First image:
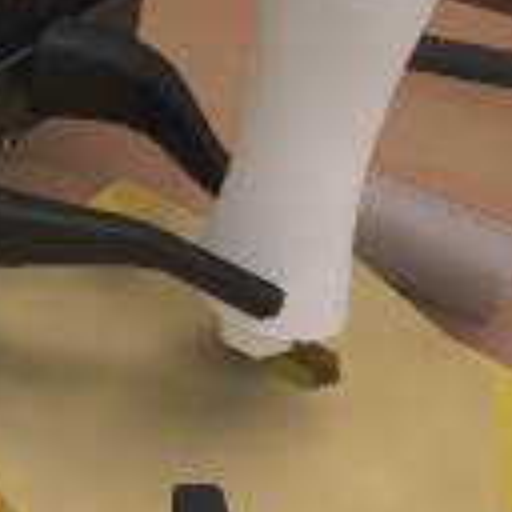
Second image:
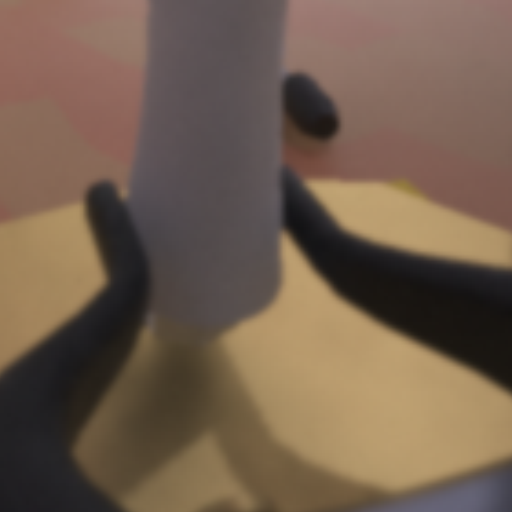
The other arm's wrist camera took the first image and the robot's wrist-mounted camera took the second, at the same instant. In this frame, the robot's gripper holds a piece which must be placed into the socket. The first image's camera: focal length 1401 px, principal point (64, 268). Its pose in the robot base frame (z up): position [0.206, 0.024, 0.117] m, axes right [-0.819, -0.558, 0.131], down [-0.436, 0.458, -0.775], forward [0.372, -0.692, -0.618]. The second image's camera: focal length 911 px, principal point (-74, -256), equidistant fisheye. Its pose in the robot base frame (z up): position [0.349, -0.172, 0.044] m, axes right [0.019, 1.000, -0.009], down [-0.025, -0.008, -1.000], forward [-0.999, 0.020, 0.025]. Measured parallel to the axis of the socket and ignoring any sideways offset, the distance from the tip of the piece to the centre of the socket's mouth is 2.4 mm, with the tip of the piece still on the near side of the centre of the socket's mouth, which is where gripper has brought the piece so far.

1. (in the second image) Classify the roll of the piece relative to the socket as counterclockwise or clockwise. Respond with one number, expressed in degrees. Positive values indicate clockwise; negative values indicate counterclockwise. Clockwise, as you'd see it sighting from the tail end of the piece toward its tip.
1
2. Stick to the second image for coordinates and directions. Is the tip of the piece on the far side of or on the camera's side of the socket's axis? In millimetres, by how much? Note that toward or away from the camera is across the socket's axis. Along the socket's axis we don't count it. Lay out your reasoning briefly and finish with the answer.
The second image: tip at (189, 319), socket at (155, 303)
The first image: tip at (255, 334), socket at (302, 362)
Let g be the gap along the axis, d the offset away from the second image's camera, and s the offset to the right in the second image
s ≈ 4.4 mm
In the second image it looks -1.9 mm out along the axis: 0.83 g + 0.55 d - 0.01 s = -1.9
In the first image it looks 1.9 mm out along the axis: 0.77 g - 0.35 d - 0.53 s = 1.9
Solving: g = 2.4 mm, d = -6.9 mm
Final answer: 6.9 mm to the camera's side
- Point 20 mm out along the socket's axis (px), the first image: (334, 262)
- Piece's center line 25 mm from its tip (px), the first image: (288, 203)
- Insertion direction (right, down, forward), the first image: [-0.13, 0.77, 0.62]
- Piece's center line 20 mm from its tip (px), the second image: (204, 179)
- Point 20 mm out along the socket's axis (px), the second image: (167, 169)
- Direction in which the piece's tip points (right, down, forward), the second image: [0.02, 1.00, 0.00]
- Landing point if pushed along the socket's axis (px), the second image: (187, 334)
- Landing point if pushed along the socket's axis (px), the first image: (252, 345)
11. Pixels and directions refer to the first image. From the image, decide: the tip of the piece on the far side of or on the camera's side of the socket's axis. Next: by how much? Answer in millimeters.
0.3 mm to the far side
